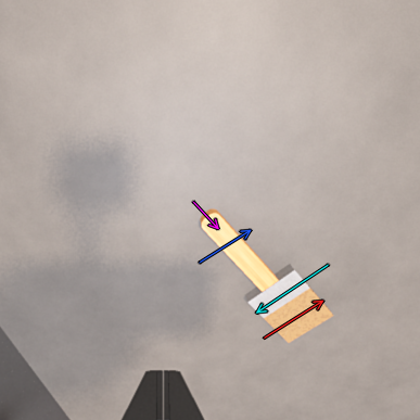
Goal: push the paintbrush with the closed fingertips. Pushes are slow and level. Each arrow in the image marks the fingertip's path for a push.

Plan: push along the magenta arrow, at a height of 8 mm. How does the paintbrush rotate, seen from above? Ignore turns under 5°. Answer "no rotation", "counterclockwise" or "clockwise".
no rotation
